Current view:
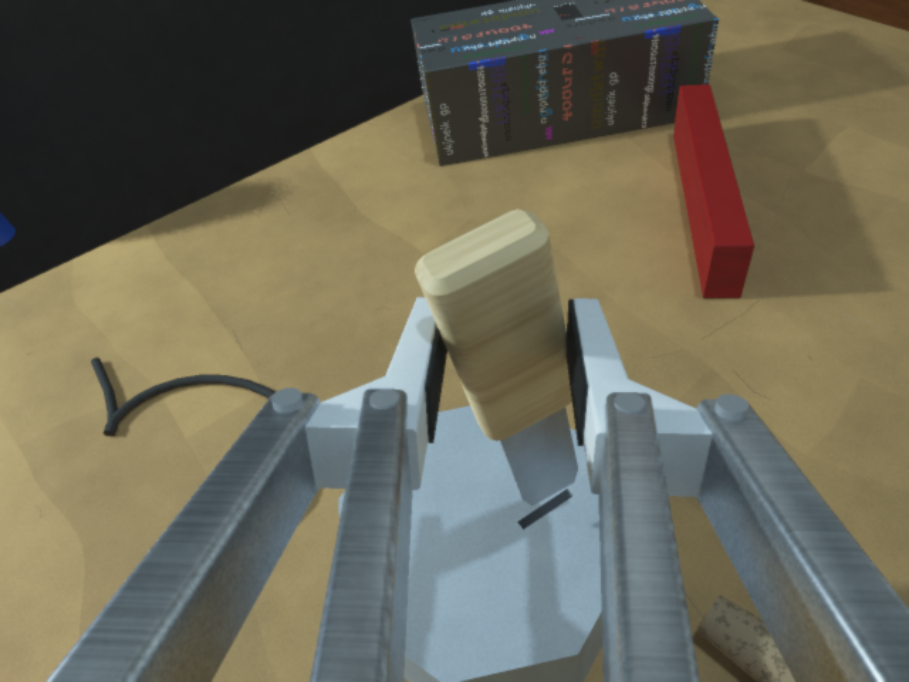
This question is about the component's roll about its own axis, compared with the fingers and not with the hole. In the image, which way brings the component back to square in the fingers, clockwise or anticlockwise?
clockwise
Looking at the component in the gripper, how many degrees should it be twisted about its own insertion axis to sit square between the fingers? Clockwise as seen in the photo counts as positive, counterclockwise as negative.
27.7°
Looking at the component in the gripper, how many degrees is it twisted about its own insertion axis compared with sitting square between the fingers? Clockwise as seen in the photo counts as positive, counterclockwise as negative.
-27.7°
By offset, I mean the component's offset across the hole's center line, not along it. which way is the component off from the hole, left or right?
right
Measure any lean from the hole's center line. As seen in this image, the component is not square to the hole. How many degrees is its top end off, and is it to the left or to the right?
6.3 degrees, to the left
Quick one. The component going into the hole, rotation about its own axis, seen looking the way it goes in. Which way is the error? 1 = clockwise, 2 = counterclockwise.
1
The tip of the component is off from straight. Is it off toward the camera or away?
away
